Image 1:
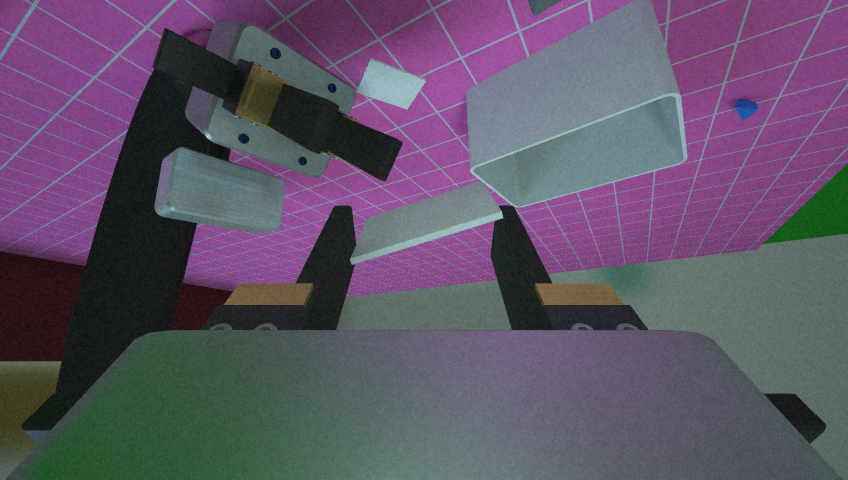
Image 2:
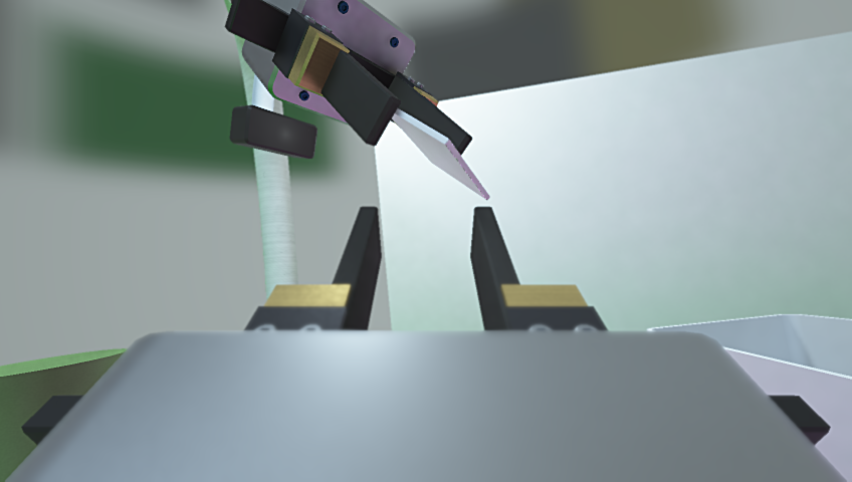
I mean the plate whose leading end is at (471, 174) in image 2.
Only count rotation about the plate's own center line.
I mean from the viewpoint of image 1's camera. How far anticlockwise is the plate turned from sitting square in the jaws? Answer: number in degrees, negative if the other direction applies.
+19
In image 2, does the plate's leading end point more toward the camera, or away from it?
toward
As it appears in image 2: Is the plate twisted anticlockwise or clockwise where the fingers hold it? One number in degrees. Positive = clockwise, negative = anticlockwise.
+19
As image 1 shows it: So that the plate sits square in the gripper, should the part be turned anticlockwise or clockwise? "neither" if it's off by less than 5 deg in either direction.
clockwise
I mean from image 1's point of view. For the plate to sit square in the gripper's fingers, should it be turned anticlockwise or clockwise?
clockwise
